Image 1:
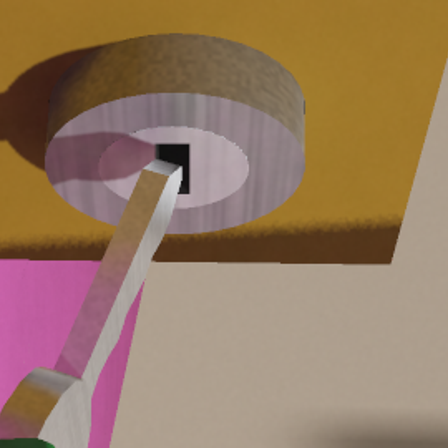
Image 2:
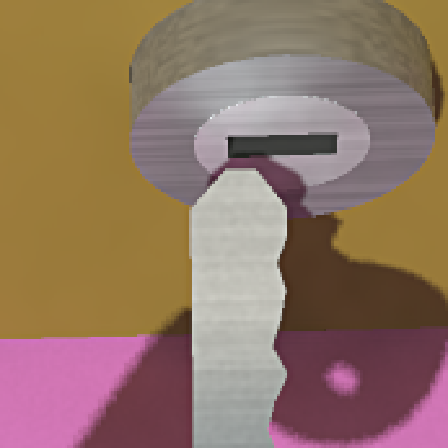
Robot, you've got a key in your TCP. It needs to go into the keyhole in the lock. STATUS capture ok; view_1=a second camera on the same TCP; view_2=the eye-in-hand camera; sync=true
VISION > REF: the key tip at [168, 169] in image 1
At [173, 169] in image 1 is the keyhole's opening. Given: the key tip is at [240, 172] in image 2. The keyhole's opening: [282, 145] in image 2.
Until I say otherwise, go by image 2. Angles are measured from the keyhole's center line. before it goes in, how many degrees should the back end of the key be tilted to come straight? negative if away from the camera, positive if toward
+18°

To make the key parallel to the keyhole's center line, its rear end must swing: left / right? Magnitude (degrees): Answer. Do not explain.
1° right

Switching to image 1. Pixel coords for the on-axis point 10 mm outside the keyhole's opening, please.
[169, 263]

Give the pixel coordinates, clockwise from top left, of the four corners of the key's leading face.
[155, 158], [181, 166], [181, 180], [155, 173]

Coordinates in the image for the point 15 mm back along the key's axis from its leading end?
[107, 308]

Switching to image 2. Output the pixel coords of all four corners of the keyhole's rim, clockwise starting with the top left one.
[227, 136], [337, 132], [335, 154], [228, 157]

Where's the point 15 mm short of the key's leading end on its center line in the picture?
[243, 364]

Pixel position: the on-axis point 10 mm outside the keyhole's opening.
[285, 259]

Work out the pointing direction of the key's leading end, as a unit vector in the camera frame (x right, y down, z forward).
[-0.01, -1.00, 0.00]

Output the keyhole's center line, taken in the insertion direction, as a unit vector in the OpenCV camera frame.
[-0.01, -0.95, 0.32]

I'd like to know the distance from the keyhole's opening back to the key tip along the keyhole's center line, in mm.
2.2

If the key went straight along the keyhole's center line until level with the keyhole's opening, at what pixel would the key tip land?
[240, 148]

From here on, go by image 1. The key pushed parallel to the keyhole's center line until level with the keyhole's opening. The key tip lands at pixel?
[169, 149]
